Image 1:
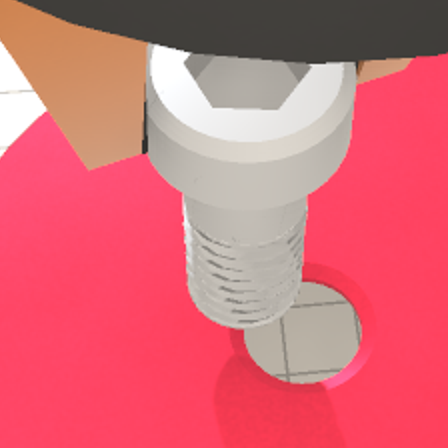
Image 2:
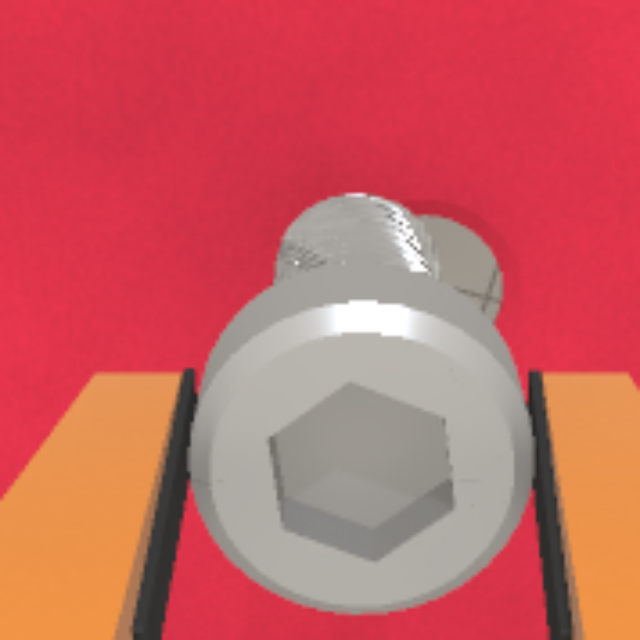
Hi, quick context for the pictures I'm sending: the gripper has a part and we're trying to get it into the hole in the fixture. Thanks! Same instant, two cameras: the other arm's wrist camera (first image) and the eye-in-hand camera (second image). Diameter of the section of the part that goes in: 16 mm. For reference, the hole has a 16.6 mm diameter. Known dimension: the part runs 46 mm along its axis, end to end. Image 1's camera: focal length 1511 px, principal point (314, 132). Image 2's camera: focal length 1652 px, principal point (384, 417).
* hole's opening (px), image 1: (302, 325)
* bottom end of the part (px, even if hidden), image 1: (244, 281)
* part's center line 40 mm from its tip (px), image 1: (246, 98)
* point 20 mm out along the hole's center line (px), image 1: (305, 252)
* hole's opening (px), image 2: (422, 296)
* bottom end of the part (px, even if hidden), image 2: (356, 269)
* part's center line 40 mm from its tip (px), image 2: (361, 439)
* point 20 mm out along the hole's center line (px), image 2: (424, 373)
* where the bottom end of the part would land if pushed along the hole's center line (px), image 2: (358, 244)
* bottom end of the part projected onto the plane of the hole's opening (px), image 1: (245, 308)
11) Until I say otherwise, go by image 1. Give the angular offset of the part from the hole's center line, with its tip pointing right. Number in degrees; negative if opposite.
-1
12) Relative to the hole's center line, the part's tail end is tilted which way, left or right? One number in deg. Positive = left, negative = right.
-1
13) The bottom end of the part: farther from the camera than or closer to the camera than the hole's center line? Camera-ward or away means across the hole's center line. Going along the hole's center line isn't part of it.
farther
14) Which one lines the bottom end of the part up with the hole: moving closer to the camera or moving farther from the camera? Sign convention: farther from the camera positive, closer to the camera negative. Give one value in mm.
-2.8
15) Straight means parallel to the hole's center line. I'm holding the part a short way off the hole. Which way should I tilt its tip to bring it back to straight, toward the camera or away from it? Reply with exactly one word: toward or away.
away
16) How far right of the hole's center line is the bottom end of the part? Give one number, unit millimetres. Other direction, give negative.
-8.1
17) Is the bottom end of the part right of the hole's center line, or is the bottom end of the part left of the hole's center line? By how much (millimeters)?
left, 8.1 mm
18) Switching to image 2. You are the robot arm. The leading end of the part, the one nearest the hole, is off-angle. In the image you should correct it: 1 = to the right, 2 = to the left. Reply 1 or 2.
1
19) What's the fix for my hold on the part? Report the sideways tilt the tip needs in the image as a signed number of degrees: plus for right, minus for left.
2°
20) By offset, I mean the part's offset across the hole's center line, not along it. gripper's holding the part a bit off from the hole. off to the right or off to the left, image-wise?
to the left
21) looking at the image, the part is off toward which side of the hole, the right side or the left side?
the left side
